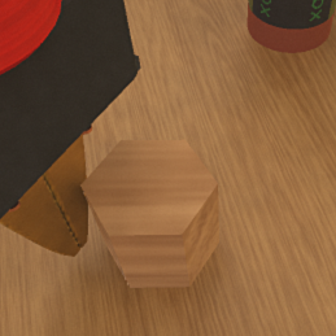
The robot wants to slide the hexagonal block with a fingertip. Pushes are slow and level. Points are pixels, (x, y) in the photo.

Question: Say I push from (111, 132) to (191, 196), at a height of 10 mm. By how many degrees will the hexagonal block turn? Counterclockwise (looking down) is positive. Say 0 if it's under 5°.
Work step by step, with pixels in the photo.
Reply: In the photo, it goes mostly right.
The center of mass is at (156, 216). Projected to the push's height, it's at (159, 230).
The push's line passes above the center of mass.
Pushing right, above the center of mass, turns it clockwise.
Answer: -21
